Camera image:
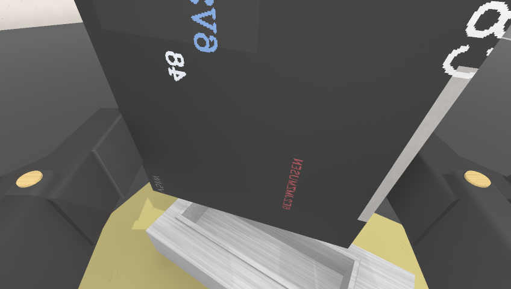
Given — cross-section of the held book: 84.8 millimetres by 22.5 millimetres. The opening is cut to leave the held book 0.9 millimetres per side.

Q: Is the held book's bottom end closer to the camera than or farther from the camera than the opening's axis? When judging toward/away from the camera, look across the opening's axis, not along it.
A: Farther

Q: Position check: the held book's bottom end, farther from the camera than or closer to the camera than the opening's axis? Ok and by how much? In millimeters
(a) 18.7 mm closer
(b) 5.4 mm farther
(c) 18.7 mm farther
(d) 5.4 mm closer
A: b

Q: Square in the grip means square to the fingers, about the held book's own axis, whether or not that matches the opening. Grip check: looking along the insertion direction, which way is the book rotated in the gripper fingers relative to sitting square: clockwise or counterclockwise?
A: Clockwise

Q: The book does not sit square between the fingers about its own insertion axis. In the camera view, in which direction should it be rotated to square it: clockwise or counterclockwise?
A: Counterclockwise

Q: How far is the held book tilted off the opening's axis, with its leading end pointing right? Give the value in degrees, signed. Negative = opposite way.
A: -1

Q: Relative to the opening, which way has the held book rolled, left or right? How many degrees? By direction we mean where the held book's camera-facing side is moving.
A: Right, 14°

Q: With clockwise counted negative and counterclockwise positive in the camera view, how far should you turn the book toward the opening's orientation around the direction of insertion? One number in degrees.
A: -14°

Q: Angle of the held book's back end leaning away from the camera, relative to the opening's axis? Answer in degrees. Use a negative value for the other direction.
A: -1

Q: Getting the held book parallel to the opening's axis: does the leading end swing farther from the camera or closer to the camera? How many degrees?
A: Closer, 1°

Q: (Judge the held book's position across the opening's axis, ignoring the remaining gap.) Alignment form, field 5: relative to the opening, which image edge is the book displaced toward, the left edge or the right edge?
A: Left edge

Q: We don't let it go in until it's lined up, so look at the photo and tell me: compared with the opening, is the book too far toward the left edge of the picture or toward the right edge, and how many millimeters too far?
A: Toward the left edge, 6.4 mm
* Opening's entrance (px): (261, 236)
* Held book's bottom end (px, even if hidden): (250, 196)
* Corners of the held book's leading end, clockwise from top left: (179, 159), (346, 203), (346, 247), (155, 190)
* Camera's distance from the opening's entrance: 12.5 cm
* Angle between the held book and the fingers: 88°
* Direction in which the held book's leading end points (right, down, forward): [-0.04, 0.74, 0.67]
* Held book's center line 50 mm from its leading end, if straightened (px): (251, 99)
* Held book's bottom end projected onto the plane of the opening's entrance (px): (249, 225)
